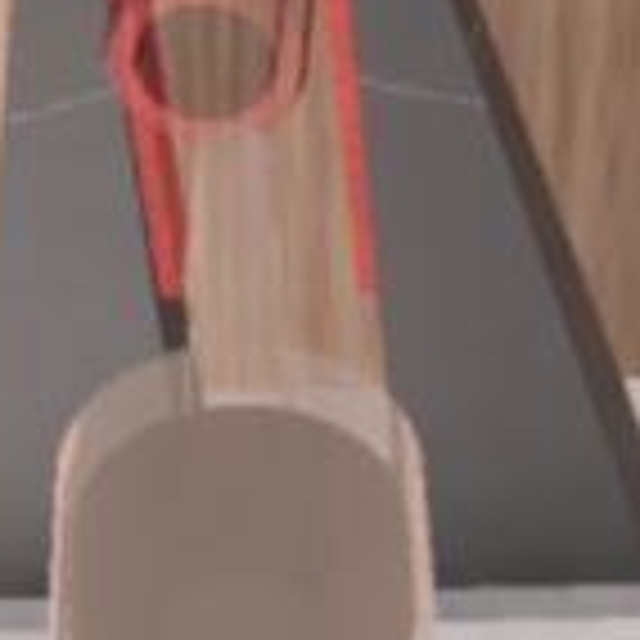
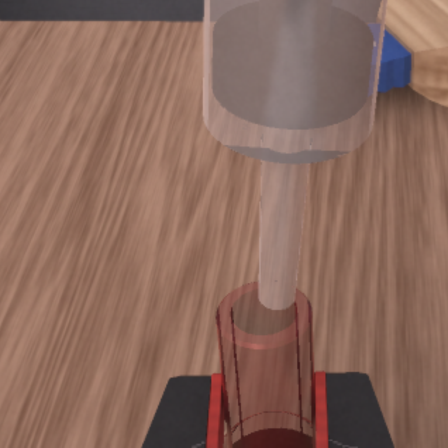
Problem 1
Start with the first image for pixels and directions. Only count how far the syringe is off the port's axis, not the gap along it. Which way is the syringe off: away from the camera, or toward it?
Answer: away
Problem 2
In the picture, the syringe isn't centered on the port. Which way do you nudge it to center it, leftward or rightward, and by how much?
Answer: Leftward, 2 mm
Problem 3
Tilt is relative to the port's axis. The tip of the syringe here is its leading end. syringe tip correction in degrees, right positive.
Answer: 6
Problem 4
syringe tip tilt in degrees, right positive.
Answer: -6
